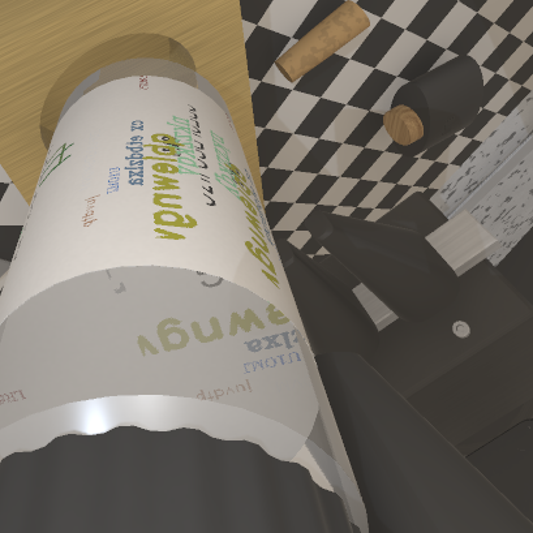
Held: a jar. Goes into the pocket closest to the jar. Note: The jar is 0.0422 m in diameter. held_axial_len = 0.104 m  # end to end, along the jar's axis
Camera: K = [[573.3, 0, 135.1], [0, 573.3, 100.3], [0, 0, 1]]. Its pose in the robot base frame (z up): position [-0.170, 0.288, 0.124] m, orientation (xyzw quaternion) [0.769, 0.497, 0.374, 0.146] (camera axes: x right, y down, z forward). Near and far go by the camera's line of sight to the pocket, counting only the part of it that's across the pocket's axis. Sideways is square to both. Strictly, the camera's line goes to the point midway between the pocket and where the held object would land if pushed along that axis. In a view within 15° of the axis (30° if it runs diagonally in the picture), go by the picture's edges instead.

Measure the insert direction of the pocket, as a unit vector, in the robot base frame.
[0.00, 0.00, -1.00]
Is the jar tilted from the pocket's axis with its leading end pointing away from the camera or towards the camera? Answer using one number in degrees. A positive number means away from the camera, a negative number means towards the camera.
29
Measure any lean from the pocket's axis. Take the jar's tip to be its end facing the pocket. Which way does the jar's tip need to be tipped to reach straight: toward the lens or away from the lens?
Toward the lens, by 29°.
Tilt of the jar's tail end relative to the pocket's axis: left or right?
left
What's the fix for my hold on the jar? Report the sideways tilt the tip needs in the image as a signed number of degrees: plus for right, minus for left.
-15°
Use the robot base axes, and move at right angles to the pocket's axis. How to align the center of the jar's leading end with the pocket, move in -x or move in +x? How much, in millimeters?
-x, 0.6 mm
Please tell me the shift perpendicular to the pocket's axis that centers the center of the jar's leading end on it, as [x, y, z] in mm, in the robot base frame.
[-0.6, -0.4, 0.0]
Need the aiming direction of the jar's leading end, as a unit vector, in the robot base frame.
[0.42, 0.33, -0.85]
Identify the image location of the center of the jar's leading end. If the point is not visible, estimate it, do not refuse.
(145, 138)
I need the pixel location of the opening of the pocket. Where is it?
(122, 106)
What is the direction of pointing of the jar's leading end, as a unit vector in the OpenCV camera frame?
[0.01, -0.39, 0.92]
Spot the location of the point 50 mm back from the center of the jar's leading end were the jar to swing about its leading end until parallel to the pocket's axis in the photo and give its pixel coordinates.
(266, 314)
